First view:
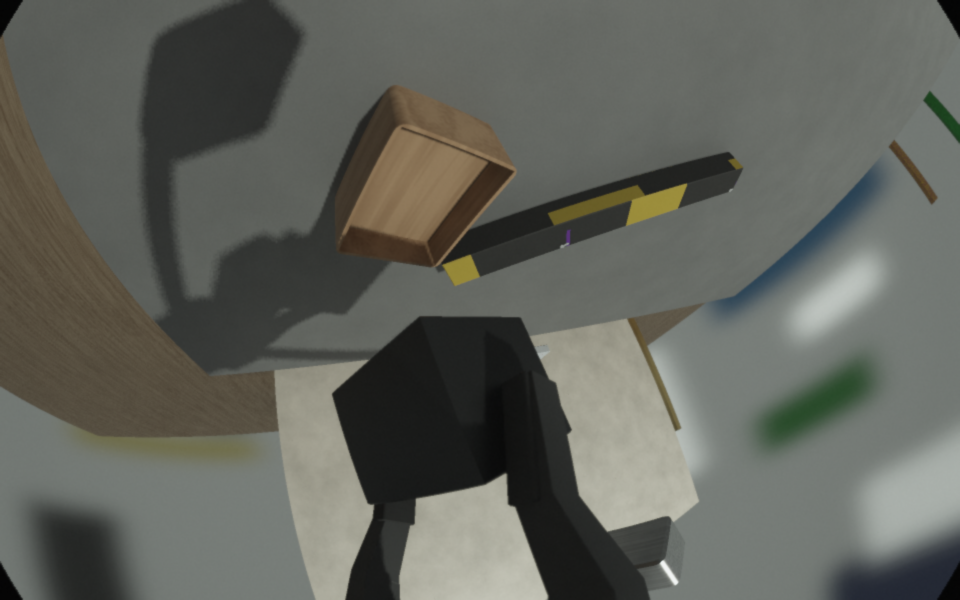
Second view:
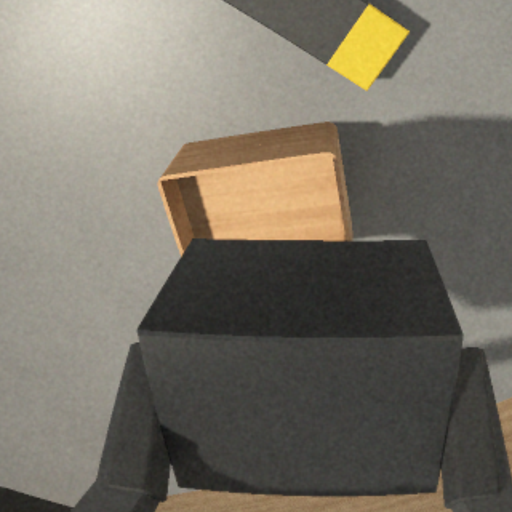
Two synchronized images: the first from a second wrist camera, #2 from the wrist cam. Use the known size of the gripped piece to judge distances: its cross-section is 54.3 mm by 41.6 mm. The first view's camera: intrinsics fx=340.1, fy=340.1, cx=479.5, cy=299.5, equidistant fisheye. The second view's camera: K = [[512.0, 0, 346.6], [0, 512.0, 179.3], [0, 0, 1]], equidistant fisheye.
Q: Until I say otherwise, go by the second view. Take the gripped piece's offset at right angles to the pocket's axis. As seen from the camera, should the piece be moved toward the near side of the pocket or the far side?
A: far

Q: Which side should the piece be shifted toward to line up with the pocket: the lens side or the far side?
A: the far side

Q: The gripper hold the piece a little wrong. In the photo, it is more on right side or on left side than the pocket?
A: Right side

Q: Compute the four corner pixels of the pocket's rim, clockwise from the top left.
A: (160, 180), (332, 155), (351, 271), (196, 288)

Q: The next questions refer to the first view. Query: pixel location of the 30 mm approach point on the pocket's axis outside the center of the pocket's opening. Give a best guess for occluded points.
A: (438, 279)

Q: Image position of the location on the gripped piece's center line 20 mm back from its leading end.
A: (442, 415)

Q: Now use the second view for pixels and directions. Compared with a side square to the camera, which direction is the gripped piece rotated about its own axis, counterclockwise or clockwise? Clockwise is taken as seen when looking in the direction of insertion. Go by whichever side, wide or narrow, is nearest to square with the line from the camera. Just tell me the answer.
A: counterclockwise

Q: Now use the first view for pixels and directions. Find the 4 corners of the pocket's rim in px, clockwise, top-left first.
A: (401, 126), (514, 171), (434, 266), (338, 251)

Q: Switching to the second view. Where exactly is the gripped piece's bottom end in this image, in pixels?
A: (309, 316)

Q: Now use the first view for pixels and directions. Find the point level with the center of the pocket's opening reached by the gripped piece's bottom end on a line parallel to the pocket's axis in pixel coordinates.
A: (397, 244)

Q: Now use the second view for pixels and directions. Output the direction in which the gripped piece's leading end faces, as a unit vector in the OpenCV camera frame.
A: [-0.02, -0.30, 0.96]

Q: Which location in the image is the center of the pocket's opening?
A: (257, 228)

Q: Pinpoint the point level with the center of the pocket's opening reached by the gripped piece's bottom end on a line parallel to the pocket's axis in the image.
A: (315, 221)

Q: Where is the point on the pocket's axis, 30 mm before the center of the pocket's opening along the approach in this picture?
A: (244, 283)

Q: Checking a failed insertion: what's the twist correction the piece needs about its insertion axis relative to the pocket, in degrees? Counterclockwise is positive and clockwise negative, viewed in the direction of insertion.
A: 8.6°

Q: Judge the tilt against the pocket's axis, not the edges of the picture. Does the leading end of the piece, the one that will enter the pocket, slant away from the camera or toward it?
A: away

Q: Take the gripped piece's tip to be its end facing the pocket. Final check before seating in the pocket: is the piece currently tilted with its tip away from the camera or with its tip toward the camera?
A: It is tilted with its tip 7.8° away from the camera.

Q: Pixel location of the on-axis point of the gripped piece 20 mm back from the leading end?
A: (305, 365)

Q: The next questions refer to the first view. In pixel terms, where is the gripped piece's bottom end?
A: (421, 356)

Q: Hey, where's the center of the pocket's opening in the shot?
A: (421, 210)
